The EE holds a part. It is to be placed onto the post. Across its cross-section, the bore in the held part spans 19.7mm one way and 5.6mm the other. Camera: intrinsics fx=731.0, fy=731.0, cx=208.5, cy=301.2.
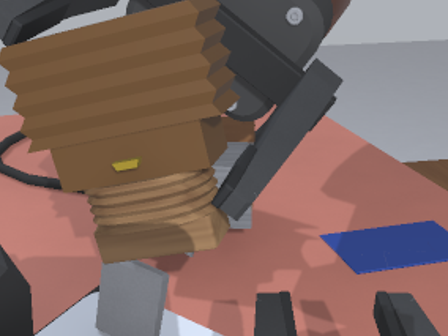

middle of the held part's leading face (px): (167, 245)
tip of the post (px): (136, 262)
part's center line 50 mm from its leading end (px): (108, 32)
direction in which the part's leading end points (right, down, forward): [0.23, 0.89, 0.38]
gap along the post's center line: 1.02 cm
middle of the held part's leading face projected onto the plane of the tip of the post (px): (161, 279)
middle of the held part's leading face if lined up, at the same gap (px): (141, 228)
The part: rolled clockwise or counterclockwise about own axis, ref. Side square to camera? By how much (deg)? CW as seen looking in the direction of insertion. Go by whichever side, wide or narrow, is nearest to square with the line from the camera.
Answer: clockwise, 22.2 deg
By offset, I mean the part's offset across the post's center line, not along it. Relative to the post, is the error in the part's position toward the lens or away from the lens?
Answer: Toward the lens
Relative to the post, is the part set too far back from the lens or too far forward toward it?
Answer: Too far forward toward the lens, 6.3 mm.
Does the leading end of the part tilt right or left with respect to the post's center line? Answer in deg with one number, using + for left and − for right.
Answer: -23.2
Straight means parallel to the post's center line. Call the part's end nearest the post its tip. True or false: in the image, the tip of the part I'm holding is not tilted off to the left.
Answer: True
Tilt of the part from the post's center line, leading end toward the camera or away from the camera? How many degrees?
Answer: toward, 12.5 deg
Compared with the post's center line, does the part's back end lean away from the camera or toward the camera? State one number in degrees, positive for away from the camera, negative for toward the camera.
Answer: 12.5
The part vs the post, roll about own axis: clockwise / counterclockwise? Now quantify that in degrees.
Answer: counterclockwise, 13.3 deg
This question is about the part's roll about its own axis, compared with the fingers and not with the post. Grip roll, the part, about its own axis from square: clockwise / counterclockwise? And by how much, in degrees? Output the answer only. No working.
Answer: clockwise, 4.3 deg
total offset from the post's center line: 0.94 cm
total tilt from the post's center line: 26.1 deg
